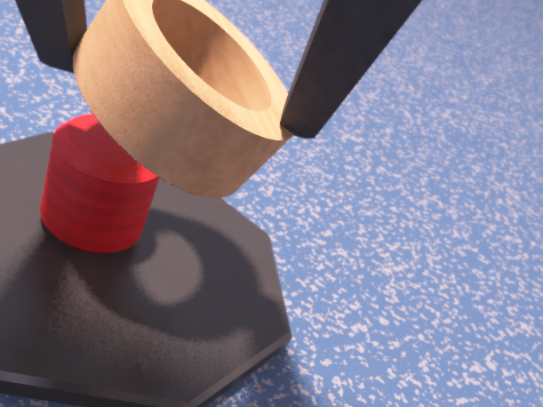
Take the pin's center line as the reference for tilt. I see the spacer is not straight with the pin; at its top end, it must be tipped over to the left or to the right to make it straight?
It must be tipped to the left.
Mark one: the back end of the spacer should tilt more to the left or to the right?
left
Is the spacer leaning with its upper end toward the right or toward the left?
Its upper end is leaning toward the right.
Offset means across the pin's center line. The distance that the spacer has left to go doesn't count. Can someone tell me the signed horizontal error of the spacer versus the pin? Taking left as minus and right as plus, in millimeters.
+6.6 mm
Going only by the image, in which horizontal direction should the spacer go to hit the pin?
Leftward
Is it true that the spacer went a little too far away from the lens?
No
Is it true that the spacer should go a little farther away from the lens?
Yes
